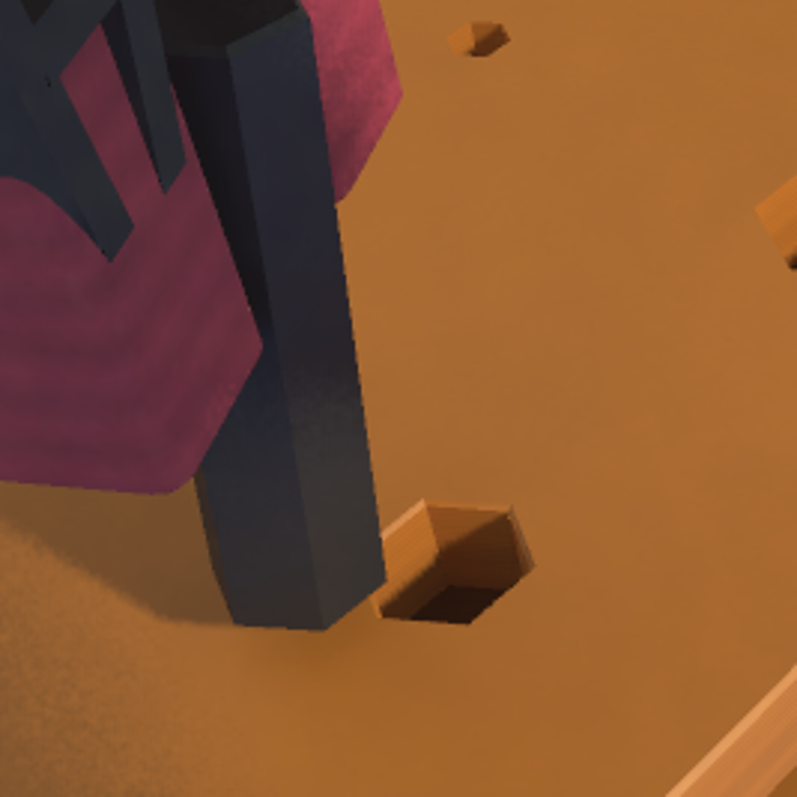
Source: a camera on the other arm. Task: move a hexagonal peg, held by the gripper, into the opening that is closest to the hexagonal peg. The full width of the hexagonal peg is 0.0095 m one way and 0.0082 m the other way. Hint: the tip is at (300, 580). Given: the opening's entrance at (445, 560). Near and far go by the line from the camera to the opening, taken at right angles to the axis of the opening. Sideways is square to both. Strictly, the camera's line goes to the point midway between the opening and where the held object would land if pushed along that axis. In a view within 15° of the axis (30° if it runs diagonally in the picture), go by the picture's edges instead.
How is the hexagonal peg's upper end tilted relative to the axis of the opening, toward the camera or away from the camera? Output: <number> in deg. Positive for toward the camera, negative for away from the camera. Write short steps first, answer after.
If it were straight, the hexagonal peg would be seen about 44° from end-on
It's seen about 48° from end-on
Its upper end leans 48 - 44 = 4° away from the camera, so its tip points toward the camera
Final answer: -4
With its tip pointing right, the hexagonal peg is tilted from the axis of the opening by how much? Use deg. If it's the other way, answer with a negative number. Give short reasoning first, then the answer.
Tip at (300, 580)
30 mm back along its center line: (216, 94)
If it were straight, that would be at (140, 134)
The difference has a component of 84.6 px right
At about 23.29 px/mm, that's 84.6 / 23.29 = 3.6 mm
Its upper end leans asin(3.6 / 30) = 7° that way, so its tip points left
Final answer: -7
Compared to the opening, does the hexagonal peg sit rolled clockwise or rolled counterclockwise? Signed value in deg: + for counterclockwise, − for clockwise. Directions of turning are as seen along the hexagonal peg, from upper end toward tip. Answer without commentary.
5
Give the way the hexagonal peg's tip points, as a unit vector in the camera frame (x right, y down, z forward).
[-0.06, 0.77, 0.63]
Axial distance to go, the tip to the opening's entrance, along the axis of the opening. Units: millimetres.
2.3 mm
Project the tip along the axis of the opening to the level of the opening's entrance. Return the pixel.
(310, 608)
